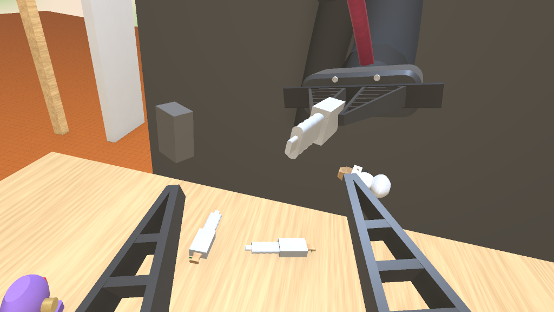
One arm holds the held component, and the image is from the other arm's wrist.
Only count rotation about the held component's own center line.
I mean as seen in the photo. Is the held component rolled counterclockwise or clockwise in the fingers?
Clockwise

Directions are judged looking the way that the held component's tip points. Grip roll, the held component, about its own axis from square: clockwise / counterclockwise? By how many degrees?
Counterclockwise, 17 deg

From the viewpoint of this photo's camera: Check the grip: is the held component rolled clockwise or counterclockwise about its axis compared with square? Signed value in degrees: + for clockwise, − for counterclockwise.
+17
